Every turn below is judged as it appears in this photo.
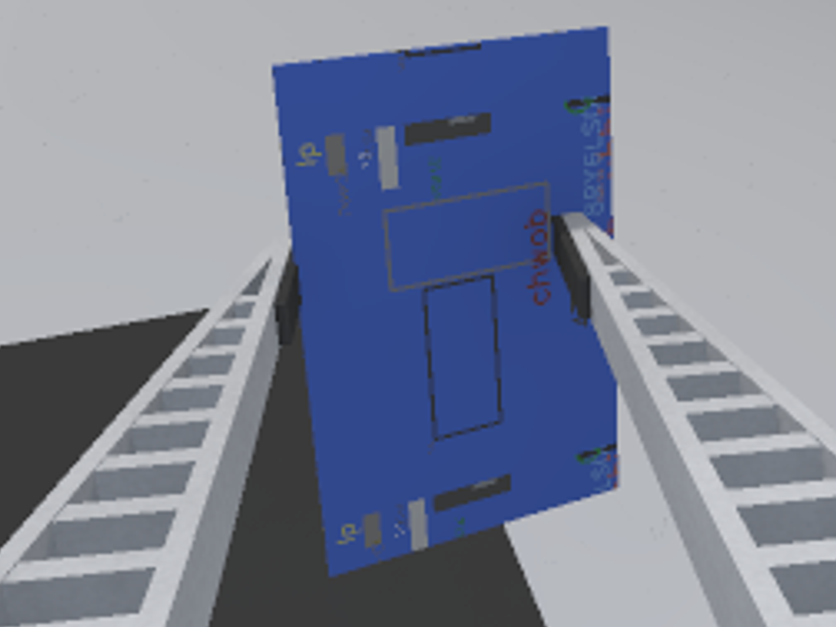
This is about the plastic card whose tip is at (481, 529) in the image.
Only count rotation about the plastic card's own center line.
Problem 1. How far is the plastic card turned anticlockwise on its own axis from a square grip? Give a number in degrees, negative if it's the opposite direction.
16.6
